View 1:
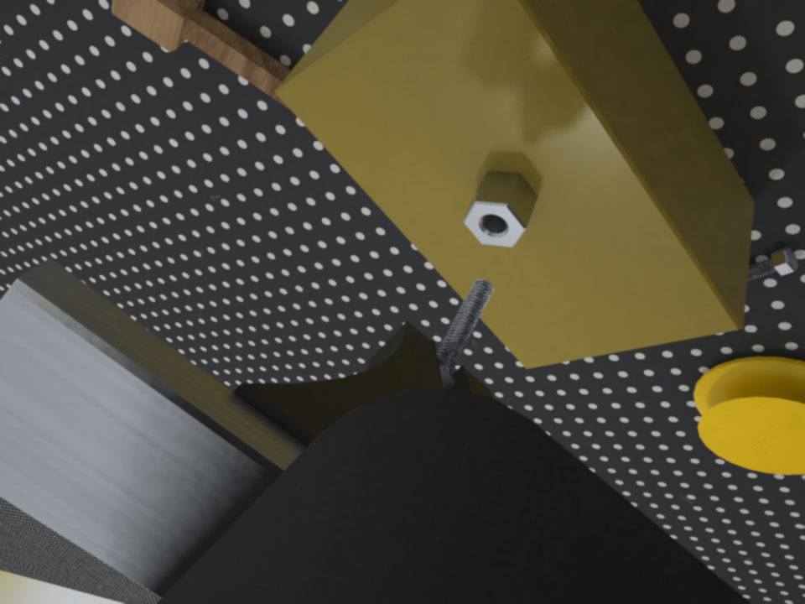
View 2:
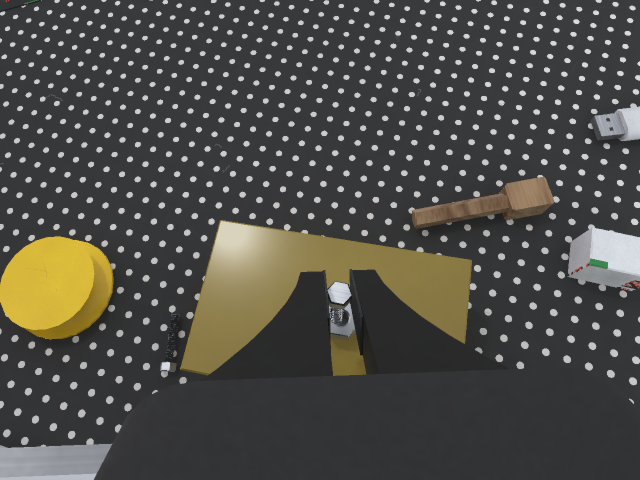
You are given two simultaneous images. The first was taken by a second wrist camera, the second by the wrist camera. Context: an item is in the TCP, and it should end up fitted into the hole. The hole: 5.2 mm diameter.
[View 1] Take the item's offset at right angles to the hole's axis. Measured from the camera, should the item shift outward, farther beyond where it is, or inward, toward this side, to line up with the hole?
Outward
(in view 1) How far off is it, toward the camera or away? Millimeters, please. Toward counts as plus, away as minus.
+1.5 mm
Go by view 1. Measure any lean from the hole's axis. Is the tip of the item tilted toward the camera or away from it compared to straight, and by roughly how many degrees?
Toward the camera, 4°
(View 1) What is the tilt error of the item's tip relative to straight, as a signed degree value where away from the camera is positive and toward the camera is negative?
-4°
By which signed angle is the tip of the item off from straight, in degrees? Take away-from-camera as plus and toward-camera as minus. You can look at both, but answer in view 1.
-4°
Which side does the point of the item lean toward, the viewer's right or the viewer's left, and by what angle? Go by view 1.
The viewer's right, 5°
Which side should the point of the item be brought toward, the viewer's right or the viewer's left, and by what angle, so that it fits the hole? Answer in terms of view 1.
The viewer's left, 5°
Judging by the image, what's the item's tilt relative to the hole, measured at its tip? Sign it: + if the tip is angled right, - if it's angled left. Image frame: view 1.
5°
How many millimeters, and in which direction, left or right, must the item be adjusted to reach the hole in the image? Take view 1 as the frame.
2.7 mm, left
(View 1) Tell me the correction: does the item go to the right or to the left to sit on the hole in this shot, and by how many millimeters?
To the left, 2.7 millimeters
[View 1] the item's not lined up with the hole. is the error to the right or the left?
to the right
